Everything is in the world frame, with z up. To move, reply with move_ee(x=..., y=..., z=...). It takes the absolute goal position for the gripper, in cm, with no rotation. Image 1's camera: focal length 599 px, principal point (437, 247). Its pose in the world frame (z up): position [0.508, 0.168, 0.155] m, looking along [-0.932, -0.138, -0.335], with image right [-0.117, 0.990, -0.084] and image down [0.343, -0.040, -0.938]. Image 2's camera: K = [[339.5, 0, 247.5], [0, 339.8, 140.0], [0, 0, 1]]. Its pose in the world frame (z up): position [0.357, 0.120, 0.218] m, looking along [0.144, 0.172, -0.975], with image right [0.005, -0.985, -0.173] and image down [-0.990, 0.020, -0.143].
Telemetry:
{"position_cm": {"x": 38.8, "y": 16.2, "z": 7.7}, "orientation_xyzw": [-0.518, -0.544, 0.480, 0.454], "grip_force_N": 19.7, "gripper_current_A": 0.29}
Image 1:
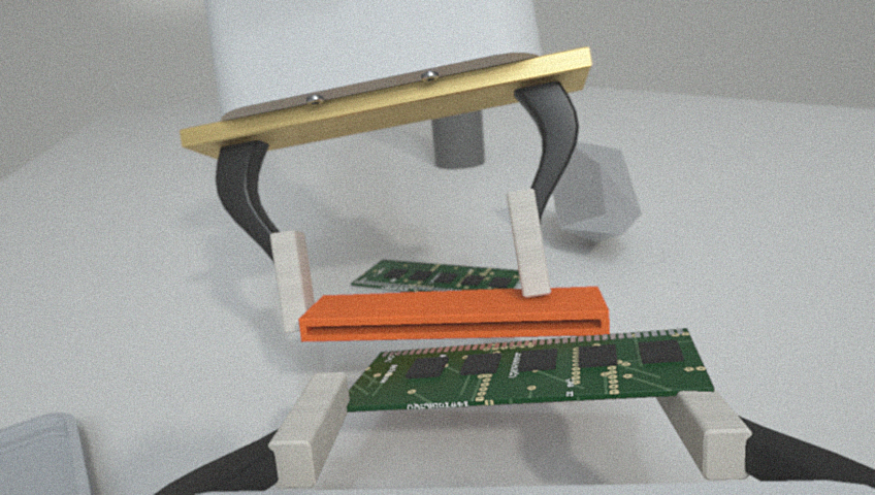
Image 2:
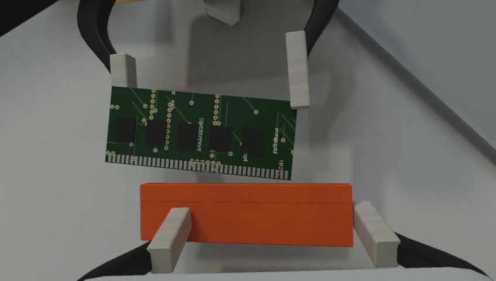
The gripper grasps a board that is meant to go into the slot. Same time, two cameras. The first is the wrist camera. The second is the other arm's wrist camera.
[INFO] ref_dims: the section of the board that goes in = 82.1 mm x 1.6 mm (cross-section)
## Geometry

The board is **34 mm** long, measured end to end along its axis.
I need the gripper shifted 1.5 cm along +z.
move_ee(x=38.8, y=16.2, z=9.2)
